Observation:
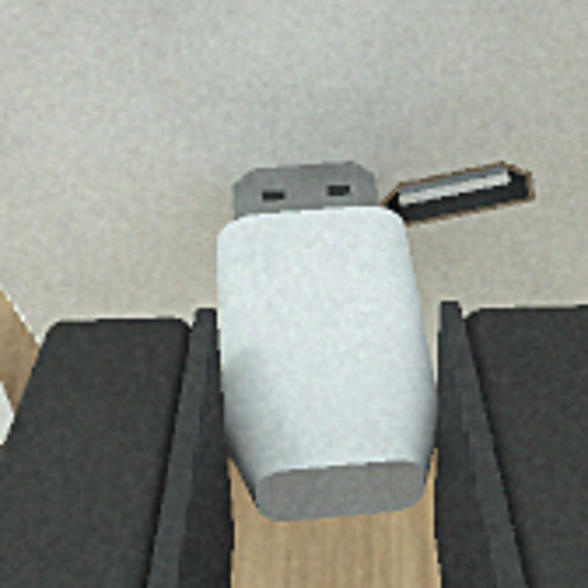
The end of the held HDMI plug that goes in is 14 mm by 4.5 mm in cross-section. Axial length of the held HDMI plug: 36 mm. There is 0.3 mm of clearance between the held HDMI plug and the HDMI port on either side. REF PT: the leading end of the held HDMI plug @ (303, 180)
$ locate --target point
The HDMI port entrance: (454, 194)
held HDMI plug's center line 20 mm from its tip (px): (321, 334)
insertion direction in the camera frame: [-0.05, -0.75, 0.65]
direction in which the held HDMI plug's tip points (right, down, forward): [-0.09, -0.75, 0.66]
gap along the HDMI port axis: 0 mm
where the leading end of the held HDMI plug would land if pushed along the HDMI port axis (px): (303, 177)

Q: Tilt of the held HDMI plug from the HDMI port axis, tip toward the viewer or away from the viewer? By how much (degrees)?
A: 0°

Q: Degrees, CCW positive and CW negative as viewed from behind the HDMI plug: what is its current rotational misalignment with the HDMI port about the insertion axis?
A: -13°

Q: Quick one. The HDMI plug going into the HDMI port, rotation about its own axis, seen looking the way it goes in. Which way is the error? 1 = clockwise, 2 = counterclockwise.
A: 1

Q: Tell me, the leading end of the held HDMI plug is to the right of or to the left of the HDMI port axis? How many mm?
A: 15 mm left

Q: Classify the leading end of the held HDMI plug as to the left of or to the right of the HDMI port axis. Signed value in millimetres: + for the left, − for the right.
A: 15

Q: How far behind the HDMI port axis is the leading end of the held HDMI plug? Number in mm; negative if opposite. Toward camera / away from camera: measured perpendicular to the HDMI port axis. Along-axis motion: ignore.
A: -5

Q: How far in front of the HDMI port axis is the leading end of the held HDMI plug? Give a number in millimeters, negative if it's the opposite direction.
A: 5
